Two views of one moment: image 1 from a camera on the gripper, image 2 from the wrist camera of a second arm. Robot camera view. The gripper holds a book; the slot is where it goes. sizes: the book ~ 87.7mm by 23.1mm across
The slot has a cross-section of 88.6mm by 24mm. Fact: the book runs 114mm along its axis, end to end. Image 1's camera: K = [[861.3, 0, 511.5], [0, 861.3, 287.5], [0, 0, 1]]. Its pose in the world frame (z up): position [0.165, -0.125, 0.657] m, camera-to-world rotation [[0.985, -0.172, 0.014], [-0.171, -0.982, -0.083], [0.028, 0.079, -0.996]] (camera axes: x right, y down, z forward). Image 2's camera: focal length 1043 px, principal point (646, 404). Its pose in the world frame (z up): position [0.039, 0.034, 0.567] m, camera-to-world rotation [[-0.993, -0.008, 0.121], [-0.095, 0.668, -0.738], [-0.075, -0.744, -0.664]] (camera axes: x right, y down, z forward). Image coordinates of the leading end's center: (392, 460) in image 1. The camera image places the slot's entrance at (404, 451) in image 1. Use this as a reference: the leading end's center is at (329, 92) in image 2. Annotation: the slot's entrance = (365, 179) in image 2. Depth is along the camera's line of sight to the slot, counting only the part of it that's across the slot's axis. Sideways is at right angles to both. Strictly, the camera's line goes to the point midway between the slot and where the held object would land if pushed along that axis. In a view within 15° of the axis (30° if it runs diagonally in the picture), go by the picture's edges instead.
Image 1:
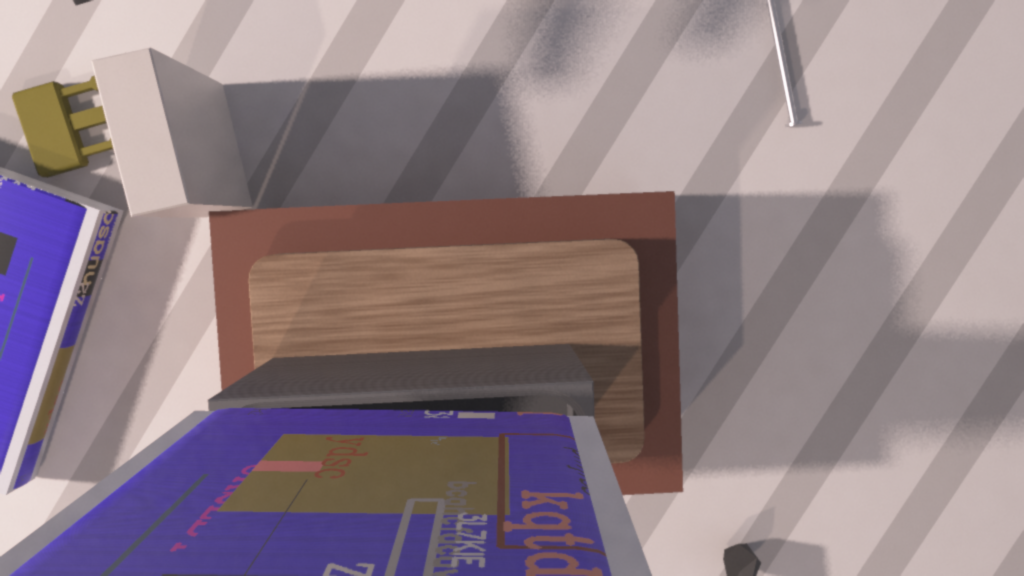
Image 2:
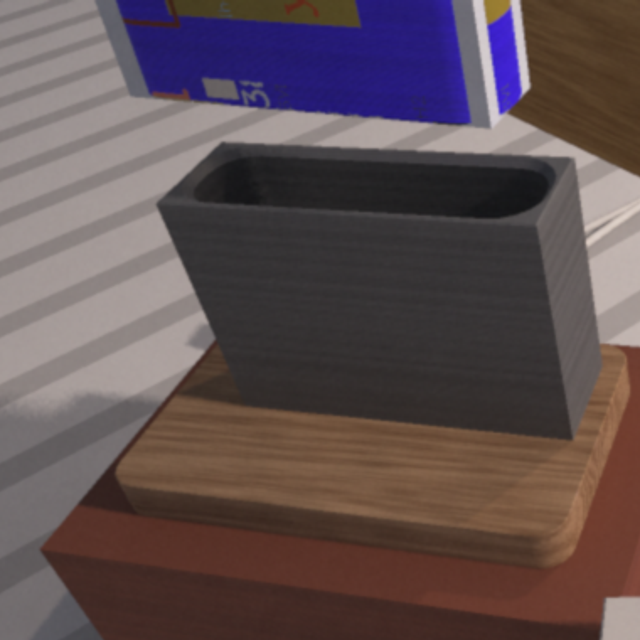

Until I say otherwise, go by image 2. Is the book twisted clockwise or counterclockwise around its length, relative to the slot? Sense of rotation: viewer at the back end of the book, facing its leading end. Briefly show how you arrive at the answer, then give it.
Across its leading end, its midline runs from (162, 78) to (513, 107)
Matched to the slot, that would run from (155, 82) to (518, 102)
So it's rolled about 3° clockwise
=> clockwise

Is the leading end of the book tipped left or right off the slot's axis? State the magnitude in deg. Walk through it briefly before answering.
Leading end at (329, 92)
10 mm back along its center line: (318, 47)
If it were straight, that would be at (316, 47)
The difference has a component of 2.1 px right
At about 4.83 px/mm, that's 2.1 / 4.83 = 0.4 mm
Its back end leans asin(0.4 / 10) = 2° that way, so its leading end points left
=> 2° left

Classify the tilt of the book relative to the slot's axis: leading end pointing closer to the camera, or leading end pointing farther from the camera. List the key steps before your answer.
If it were straight, the book would be seen about 67° from end-on
It's seen about 69° from end-on
Its back end leans 69 - 67 = 2° farther from the camera, so its leading end points closer to the camera
=> closer

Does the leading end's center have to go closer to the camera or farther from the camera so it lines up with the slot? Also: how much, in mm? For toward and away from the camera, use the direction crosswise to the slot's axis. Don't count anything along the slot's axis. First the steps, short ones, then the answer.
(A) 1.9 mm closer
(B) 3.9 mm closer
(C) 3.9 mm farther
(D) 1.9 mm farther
Image 2: leading end at (329, 92), slot at (365, 179)
Image 1: leading end at (392, 460), slot at (404, 451)
Let g be the gap along the axis, d the offset away from image 2's camera, and s the offset to the right in image 2
s ≈ -2.2 mm
In image 2 it looks 19.6 mm out along the axis: 0.89 g + 0.46 d = 19.6
In image 1 it looks -1.9 mm across the axis (right is positive): 0.81 d - 0.58 s = -1.9
Solving: g = 24.0 mm, d = -3.9 mm
=> C
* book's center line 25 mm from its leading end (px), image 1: (374, 502)
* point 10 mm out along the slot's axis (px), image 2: (354, 141)
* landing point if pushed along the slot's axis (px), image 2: (358, 189)
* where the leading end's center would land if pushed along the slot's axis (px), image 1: (402, 433)
